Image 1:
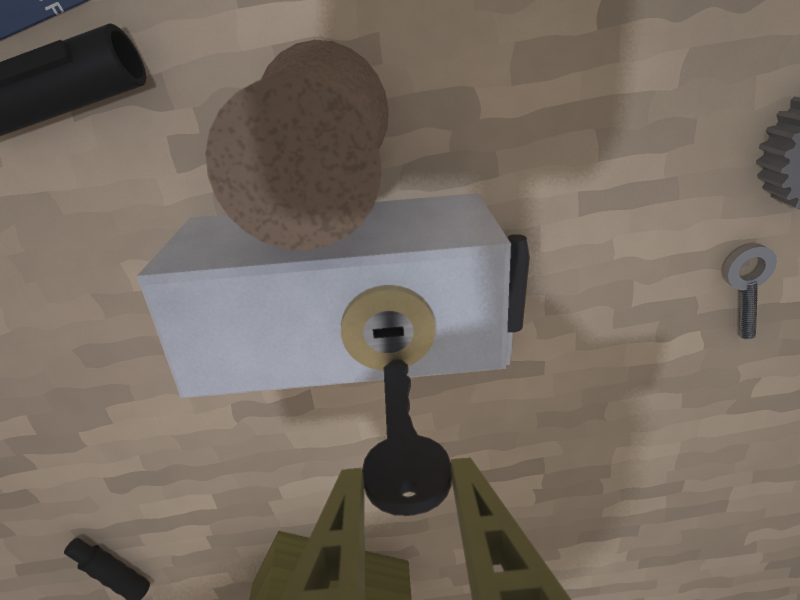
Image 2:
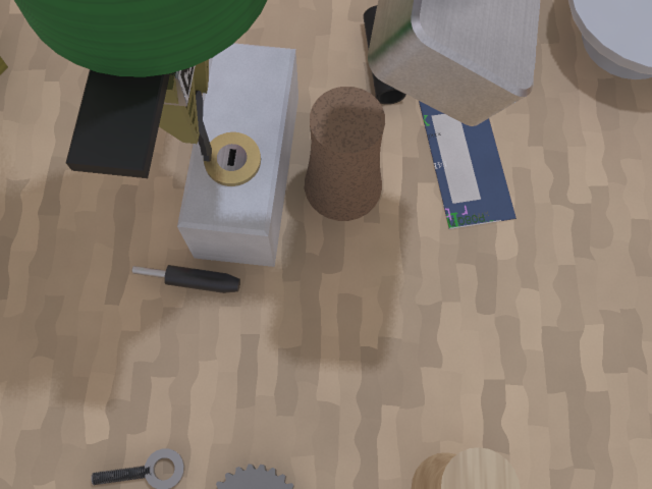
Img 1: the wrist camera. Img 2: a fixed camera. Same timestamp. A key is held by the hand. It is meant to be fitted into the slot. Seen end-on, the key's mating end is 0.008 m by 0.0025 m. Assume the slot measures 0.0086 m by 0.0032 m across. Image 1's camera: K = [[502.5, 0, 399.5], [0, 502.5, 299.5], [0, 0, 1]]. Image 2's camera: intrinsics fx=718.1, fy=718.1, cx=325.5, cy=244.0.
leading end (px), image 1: [397, 363]
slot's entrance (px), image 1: [388, 332]
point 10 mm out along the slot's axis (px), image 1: [389, 353]
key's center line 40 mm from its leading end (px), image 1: [406, 471]
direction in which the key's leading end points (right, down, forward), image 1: [-0.06, -0.48, 0.87]
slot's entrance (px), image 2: [231, 157]
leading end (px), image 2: [208, 158]
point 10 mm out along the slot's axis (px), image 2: [229, 147]
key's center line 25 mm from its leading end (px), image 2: [199, 132]
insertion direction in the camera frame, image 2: [0.00, 0.33, 0.94]
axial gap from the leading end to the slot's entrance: 0.1 mm
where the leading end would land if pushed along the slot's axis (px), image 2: [208, 158]
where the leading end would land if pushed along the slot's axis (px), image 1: [397, 362]
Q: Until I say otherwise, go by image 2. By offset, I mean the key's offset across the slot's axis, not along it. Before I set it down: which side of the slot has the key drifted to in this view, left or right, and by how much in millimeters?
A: Left, 10.4 millimeters
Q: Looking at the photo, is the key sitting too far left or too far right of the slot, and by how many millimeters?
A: Too far left, 10.4 mm
